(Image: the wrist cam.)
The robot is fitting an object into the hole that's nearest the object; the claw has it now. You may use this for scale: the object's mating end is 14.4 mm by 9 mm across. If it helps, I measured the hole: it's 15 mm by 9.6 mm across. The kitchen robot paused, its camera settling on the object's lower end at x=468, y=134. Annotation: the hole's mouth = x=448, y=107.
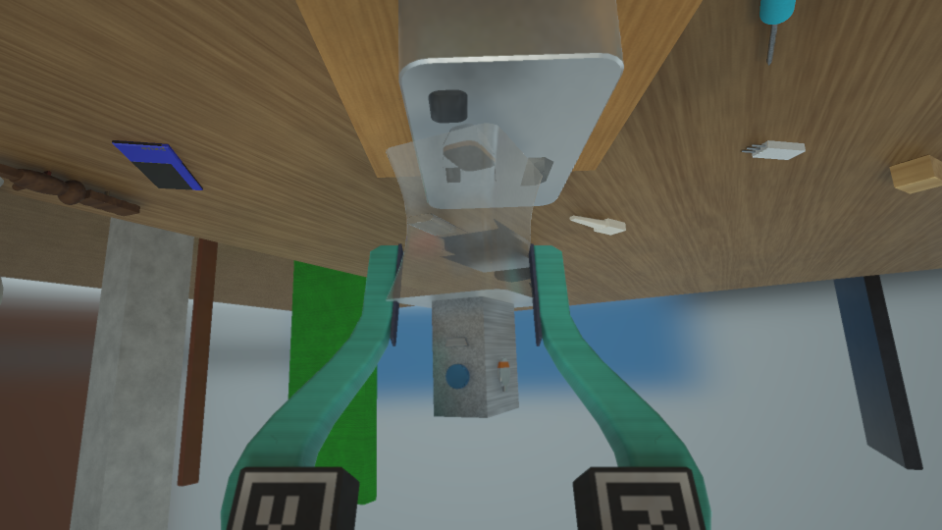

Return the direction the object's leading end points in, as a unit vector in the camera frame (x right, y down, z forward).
[-0.03, -0.98, 0.18]

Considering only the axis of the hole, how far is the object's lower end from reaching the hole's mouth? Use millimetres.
8.3 mm

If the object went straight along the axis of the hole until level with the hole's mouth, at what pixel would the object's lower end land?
x=467, y=103

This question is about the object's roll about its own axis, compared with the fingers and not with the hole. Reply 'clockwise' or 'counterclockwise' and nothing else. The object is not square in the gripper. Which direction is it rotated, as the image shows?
counterclockwise

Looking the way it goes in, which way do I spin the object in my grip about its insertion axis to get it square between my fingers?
Clockwise

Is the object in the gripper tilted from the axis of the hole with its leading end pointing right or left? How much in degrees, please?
0°

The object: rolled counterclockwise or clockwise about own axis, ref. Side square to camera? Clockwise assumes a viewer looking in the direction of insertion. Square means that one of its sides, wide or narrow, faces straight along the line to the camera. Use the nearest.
counterclockwise

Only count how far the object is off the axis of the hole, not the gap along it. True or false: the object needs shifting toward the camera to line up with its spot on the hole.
False

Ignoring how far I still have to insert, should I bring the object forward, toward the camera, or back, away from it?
I should bring it back.

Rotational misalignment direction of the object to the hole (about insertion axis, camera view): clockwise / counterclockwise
counterclockwise

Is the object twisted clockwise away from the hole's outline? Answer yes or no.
No

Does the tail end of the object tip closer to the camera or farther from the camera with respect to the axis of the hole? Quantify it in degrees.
farther, 2°
